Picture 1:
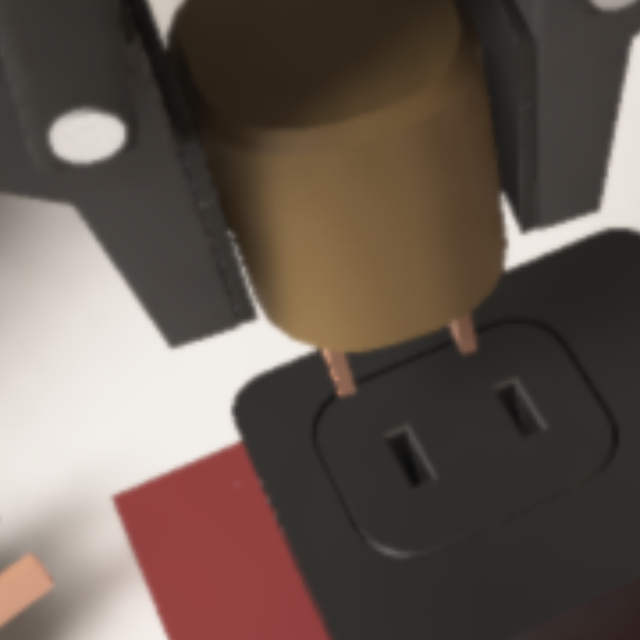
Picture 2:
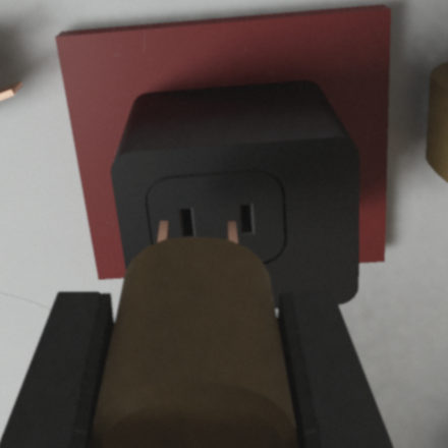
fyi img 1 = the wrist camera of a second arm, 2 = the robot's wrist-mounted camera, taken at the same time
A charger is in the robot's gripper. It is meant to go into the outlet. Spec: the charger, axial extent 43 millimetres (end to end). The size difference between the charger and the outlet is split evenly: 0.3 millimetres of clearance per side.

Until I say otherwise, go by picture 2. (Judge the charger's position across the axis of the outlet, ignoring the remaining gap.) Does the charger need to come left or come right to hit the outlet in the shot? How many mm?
Right, 3.9 mm
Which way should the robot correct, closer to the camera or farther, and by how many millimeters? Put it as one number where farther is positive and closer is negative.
+4.8 mm
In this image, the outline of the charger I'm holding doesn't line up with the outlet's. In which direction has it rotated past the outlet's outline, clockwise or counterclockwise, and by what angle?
Clockwise, 5.1°.
